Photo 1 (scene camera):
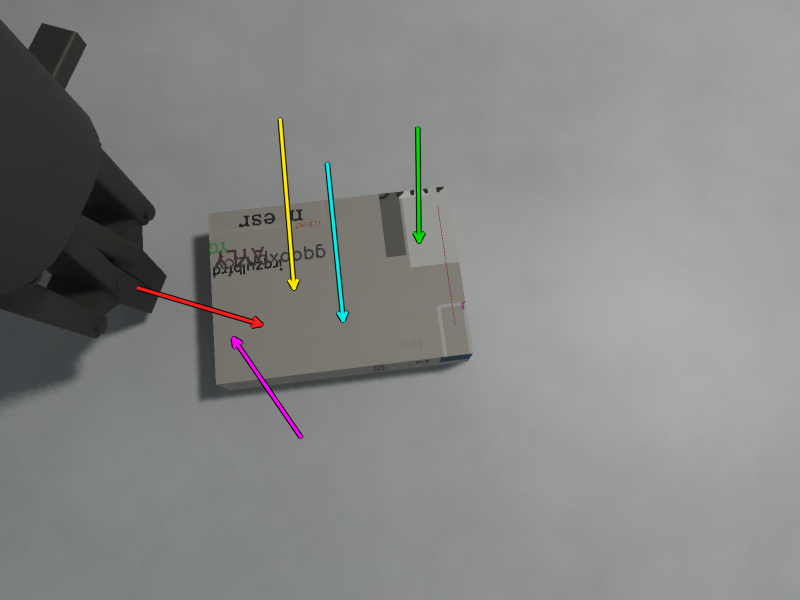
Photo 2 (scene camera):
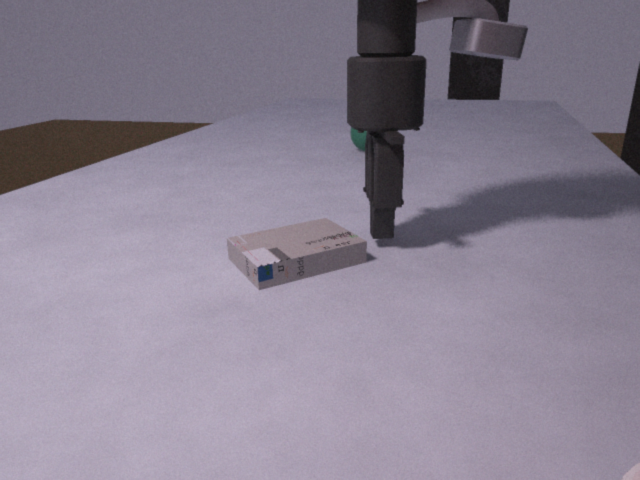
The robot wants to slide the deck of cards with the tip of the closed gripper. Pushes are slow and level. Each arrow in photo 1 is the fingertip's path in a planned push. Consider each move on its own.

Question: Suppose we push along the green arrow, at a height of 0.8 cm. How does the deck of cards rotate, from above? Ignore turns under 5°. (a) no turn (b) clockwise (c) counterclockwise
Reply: b

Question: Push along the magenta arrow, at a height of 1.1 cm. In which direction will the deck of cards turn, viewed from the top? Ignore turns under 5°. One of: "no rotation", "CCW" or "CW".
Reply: CW
